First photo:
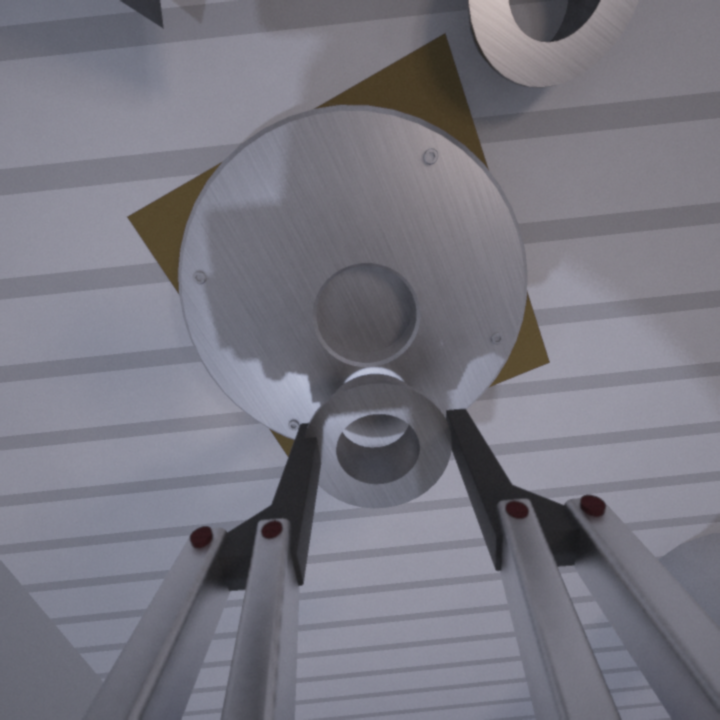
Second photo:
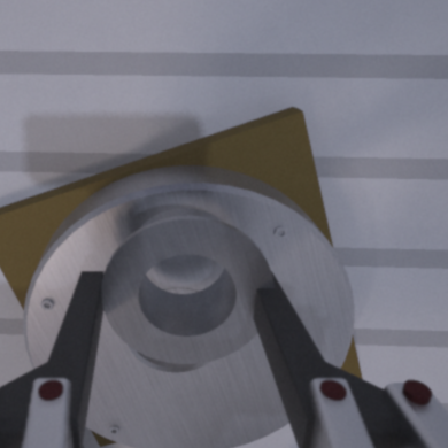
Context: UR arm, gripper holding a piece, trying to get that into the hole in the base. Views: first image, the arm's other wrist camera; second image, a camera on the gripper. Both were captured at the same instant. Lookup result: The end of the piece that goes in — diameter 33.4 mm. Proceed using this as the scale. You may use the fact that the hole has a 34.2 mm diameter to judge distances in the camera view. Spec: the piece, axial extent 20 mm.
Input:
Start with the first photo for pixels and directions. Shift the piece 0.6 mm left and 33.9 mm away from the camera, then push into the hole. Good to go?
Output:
Not yet. That move goes the wrong way. Shift the piece 0.6 mm left and 33.9 mm toward the camera. Then push it straight in.

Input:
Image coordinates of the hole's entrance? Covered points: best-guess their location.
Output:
[366, 317]

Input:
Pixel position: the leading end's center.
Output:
[374, 416]

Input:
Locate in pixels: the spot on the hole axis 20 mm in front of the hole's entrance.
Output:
[367, 337]

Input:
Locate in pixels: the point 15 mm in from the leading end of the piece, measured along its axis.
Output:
[377, 440]

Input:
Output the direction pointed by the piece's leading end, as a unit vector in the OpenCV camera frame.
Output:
[-0.02, -0.38, 0.93]

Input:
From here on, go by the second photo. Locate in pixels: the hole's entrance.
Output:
[176, 332]

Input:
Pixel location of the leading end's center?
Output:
[183, 258]

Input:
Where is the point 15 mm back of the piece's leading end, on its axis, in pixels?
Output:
[186, 286]

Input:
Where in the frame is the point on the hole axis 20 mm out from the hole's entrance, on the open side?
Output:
[180, 374]

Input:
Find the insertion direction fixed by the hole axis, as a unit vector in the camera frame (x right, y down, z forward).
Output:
[0.00, -0.39, 0.92]

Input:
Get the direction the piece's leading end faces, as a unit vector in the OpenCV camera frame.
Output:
[0.02, -0.40, 0.92]

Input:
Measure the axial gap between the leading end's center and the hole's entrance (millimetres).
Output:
8.2

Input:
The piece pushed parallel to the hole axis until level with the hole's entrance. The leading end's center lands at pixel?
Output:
[181, 245]

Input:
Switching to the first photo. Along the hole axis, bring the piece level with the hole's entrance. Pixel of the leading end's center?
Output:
[373, 405]

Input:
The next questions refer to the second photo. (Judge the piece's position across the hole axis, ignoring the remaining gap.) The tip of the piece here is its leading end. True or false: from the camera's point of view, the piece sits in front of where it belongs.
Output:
True

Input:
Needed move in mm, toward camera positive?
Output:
-33.5 mm
